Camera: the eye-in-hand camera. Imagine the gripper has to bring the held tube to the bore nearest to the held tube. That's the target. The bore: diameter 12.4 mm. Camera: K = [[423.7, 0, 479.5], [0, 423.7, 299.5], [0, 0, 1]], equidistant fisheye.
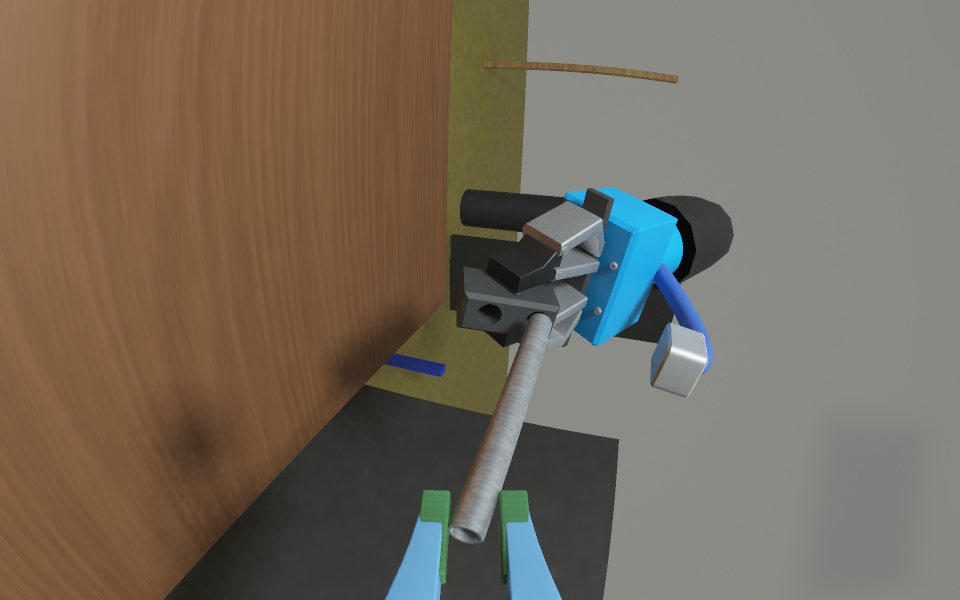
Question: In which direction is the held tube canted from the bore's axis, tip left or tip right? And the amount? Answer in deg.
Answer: right, 19°
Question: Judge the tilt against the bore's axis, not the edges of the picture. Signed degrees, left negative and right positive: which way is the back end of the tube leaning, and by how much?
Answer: -19°
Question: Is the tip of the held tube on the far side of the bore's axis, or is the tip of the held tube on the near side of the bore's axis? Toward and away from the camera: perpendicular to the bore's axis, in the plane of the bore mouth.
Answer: near side
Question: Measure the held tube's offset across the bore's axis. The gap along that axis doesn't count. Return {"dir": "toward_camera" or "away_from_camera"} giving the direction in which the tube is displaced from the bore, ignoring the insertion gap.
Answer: {"dir": "toward_camera"}
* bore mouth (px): (537, 321)
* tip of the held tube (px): (540, 323)
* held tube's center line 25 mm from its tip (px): (529, 354)
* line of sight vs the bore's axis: 36°
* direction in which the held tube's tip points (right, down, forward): [0.29, -0.50, 0.81]
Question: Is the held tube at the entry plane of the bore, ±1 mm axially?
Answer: no
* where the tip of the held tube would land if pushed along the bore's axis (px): (536, 312)
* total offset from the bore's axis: 5.6 mm
